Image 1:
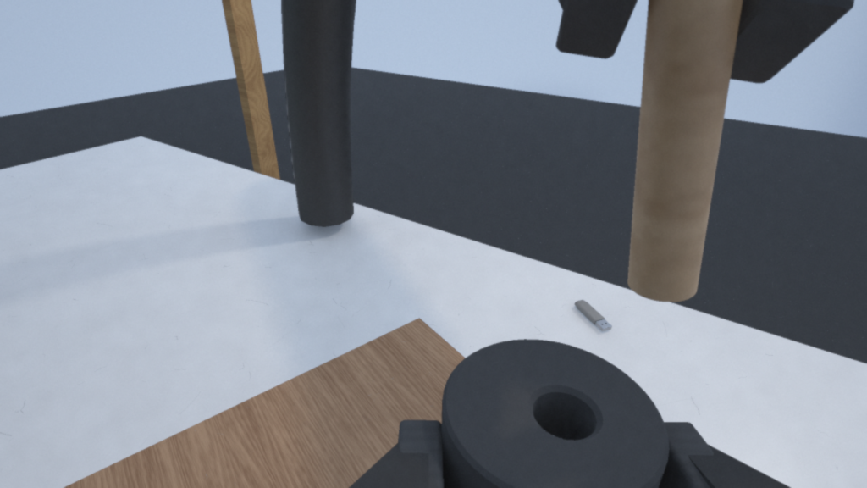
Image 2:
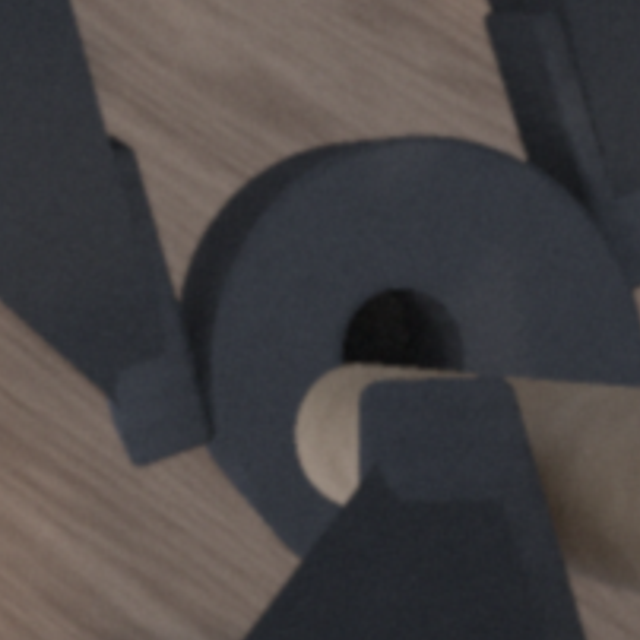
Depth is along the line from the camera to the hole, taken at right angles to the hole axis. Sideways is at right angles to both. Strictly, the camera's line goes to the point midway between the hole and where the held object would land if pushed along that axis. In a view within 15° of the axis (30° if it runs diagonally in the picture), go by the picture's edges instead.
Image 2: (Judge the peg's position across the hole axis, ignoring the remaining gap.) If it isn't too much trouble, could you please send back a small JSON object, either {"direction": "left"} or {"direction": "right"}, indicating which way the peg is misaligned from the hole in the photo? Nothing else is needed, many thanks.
{"direction": "left"}
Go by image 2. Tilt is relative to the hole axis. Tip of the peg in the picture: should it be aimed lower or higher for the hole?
higher
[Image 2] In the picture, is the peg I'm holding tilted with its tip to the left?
Yes
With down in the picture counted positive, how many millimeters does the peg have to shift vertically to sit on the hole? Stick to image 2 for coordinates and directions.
-3 mm
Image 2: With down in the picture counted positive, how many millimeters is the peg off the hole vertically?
3 mm
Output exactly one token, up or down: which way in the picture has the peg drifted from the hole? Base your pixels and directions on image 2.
down
